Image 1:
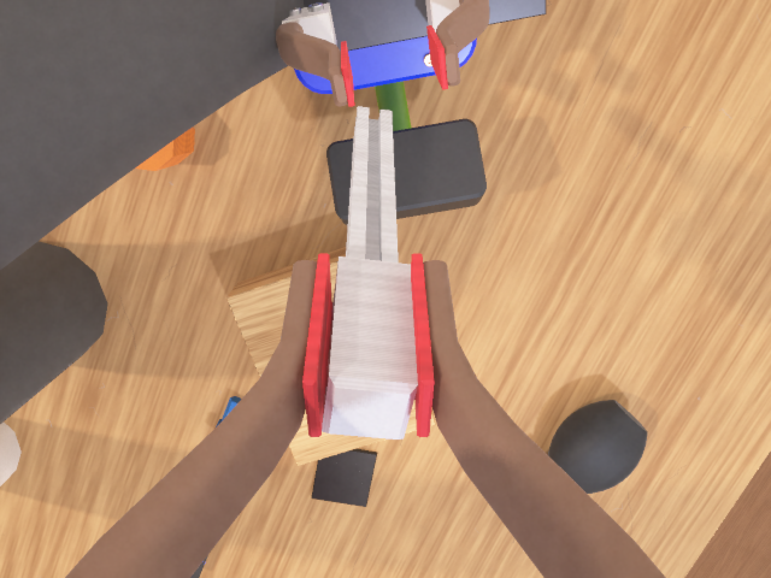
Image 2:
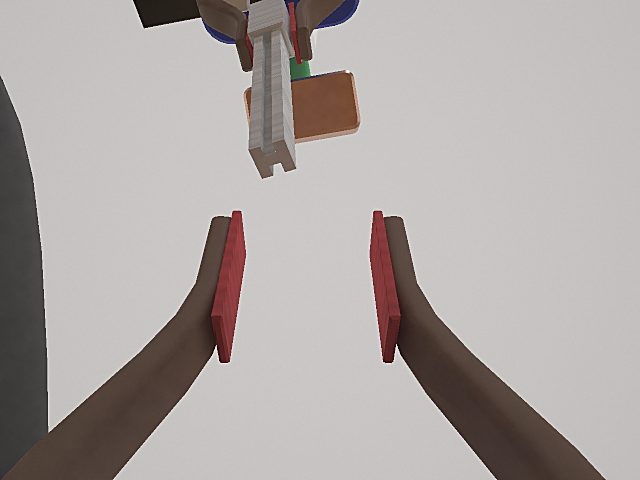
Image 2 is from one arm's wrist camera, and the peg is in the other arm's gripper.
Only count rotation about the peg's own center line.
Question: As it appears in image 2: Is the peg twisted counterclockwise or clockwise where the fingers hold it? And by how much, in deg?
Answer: 8 degrees counterclockwise

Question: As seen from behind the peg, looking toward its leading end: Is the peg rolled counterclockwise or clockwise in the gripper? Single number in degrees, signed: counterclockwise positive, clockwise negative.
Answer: -8

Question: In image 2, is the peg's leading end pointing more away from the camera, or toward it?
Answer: Toward

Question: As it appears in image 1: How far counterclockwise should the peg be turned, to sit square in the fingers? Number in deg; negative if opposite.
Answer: 8
